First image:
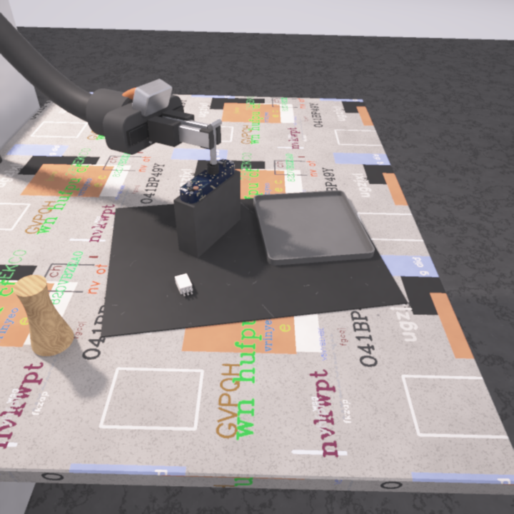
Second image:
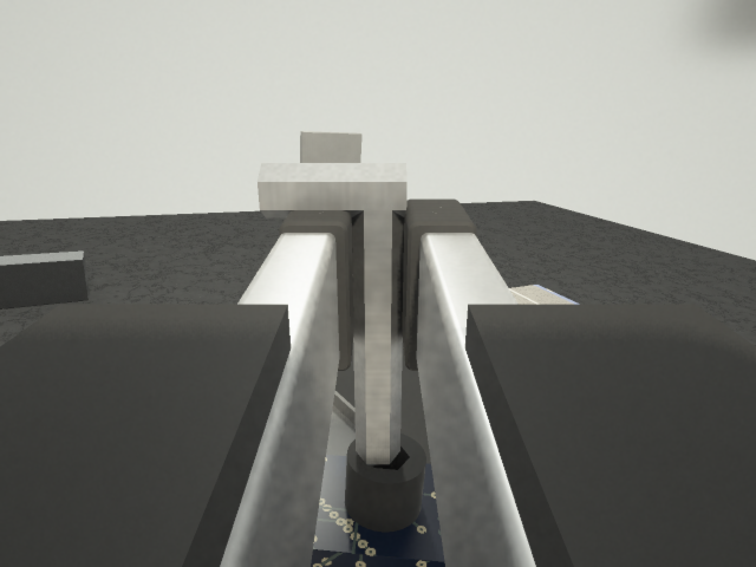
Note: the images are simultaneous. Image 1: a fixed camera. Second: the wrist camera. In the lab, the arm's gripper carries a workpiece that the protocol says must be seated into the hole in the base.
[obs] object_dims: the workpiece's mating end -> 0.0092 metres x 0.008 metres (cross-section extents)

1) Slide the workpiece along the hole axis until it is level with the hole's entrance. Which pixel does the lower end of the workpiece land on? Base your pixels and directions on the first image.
[213, 164]

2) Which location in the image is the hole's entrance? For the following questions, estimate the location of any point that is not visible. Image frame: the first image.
[212, 164]

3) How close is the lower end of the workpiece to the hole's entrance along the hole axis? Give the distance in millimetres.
0.4 mm

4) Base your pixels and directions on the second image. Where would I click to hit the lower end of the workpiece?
[378, 453]

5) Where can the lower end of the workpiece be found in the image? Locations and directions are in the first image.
[213, 163]

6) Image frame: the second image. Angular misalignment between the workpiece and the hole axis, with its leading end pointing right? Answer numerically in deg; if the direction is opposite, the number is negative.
+3

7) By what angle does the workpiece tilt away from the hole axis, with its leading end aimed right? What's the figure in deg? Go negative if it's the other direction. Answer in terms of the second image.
+3

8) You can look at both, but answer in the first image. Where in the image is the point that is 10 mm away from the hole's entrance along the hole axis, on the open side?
[212, 158]

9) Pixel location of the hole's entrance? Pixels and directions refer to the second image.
[386, 455]

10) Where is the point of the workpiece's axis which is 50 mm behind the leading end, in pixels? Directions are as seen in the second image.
[378, 216]

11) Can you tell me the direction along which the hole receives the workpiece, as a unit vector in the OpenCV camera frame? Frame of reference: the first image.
[-0.02, 0.76, 0.65]

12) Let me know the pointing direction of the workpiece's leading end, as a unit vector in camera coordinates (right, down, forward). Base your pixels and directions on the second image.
[0.00, 0.93, 0.37]

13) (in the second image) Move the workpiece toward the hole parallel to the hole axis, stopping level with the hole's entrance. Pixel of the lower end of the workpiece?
[377, 454]

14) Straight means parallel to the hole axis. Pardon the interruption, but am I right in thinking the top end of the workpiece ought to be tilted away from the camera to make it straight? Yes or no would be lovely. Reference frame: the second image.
Yes

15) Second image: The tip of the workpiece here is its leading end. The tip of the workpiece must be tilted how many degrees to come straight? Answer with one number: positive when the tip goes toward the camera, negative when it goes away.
+2°

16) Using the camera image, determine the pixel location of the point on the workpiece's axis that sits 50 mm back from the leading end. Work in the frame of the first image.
[212, 129]

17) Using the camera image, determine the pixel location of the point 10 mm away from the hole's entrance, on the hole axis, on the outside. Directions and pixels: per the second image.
[390, 413]

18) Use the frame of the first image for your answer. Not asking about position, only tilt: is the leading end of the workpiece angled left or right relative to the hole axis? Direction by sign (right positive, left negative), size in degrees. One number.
0

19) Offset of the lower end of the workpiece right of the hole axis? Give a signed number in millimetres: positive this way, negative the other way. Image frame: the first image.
+1.0

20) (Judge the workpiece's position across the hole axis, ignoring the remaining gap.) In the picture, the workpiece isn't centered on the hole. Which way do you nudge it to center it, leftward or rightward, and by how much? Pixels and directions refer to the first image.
Leftward, 1.0 mm

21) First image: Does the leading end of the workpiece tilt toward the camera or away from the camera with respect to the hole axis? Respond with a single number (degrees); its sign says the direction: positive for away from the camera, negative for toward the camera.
-4
